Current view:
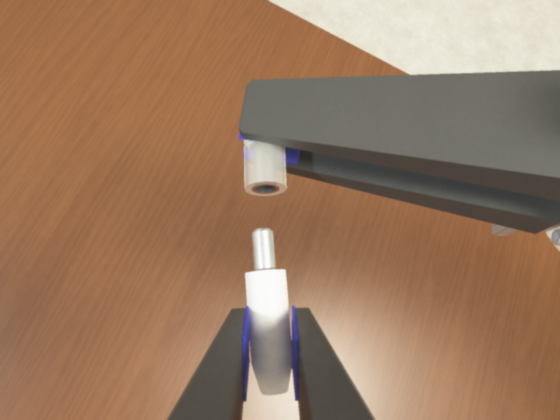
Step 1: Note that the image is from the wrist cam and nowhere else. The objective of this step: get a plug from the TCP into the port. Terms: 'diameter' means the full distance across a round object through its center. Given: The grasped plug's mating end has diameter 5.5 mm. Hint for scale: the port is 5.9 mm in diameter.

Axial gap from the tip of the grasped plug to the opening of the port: 10.8 mm
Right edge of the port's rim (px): (276, 188)
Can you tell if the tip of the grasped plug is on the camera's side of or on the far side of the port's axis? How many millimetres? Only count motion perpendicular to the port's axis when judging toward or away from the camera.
Far side, 0.9 mm
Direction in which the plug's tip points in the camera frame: [-0.08, -0.98, 0.18]
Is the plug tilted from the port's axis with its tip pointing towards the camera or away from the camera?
Towards
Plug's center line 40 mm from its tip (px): (274, 391)
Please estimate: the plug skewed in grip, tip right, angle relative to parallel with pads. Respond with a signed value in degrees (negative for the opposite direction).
-4
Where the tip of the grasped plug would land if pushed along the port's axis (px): (261, 190)
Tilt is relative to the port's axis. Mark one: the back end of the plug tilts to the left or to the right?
right
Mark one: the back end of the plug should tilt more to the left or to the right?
left
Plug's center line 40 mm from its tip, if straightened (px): (266, 394)
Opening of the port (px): (265, 189)
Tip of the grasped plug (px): (262, 229)
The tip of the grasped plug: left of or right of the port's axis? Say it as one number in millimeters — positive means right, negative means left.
-1.2
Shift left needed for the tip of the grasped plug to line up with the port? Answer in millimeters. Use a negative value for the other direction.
-1.2
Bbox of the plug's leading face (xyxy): [254, 228, 269, 230]
